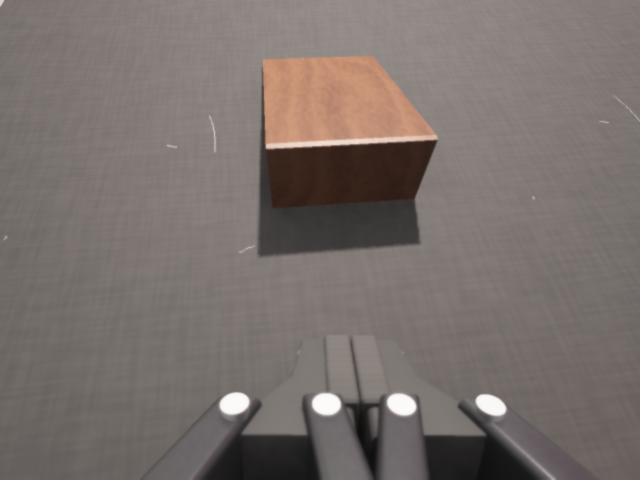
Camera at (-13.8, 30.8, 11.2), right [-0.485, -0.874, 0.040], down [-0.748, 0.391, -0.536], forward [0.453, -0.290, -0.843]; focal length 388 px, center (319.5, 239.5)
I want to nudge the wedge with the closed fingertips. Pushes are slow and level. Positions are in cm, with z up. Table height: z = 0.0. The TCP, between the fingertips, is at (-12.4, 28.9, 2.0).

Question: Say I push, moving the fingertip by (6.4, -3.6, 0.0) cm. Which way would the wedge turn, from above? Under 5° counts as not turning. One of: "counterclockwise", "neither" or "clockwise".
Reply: neither

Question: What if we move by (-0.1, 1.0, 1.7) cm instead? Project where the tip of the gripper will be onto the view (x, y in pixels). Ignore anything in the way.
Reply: (312, 386)
